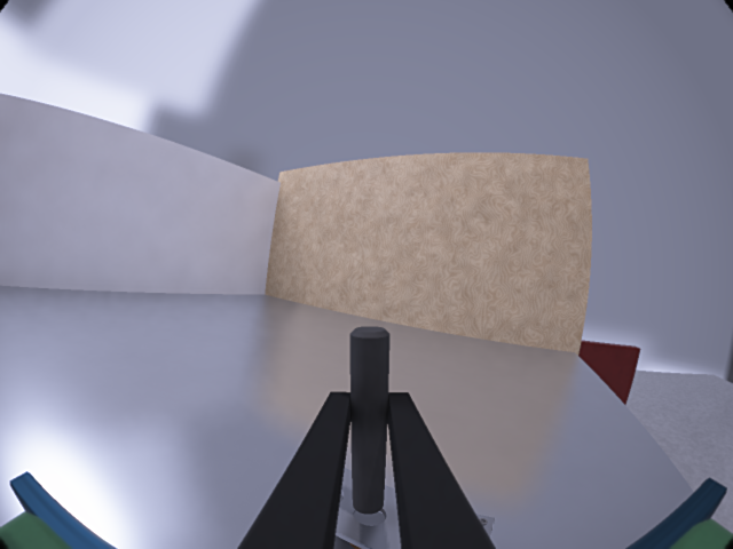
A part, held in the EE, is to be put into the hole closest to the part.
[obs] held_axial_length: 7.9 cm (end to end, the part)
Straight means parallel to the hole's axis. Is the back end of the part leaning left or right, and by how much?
Left, 7°
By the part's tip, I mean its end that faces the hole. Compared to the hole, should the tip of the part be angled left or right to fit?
Left.
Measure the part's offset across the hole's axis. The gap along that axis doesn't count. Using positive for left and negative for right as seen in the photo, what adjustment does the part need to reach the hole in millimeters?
-1.5 mm
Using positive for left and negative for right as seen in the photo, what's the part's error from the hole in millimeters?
+1.5 mm
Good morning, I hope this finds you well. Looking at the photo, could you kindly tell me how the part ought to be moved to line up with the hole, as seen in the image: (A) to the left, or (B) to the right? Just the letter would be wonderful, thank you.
B
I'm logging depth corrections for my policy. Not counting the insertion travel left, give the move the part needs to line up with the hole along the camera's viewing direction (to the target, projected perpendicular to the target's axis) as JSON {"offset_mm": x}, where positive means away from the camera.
{"offset_mm": -1.9}
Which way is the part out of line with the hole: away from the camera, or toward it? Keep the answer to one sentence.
It is out of line away from the camera.
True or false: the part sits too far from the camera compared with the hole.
True
